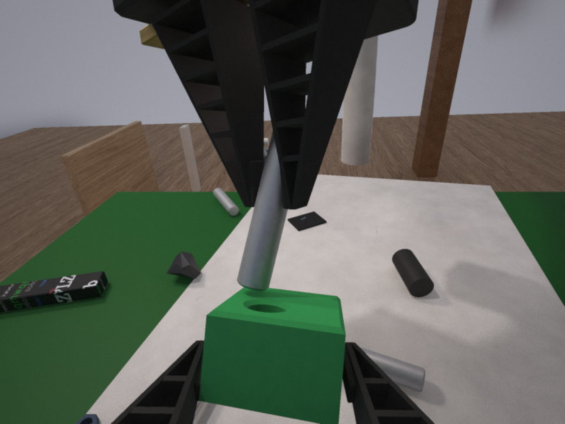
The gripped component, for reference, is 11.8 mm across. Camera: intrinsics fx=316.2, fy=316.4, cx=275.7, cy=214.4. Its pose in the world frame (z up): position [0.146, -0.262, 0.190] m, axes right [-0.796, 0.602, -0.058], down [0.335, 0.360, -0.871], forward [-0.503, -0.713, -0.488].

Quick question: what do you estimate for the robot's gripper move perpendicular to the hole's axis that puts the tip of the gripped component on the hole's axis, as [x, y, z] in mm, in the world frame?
[2.6, 13.6, 6.3]
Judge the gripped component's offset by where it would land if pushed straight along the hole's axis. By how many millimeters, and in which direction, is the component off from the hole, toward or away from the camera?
14.3 mm away from the camera
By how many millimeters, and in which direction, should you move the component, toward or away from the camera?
14.3 mm toward the camera
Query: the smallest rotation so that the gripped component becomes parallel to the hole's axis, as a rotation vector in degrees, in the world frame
[6, 5, 5]
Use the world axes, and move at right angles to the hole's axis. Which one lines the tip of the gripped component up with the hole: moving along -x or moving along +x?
+x
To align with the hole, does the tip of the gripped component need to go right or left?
right
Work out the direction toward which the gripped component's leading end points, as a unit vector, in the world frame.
[0.50, 0.19, -0.85]
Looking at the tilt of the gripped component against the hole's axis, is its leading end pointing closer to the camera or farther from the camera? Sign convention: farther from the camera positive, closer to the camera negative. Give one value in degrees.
3
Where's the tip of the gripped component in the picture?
(252, 285)
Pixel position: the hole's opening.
(266, 305)
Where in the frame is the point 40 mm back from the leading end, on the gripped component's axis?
(278, 176)
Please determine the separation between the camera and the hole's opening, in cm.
10.3 cm
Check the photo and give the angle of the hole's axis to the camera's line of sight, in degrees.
75 degrees
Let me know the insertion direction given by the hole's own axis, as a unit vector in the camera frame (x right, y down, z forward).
[-0.08, 1.00, -0.02]
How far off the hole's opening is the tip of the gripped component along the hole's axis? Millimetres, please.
2.7 mm
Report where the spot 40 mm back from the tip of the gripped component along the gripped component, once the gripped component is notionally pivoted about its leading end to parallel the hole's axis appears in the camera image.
(261, 174)
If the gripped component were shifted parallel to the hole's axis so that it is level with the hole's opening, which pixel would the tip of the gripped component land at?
(251, 293)
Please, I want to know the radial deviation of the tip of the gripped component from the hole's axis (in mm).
15.2 mm
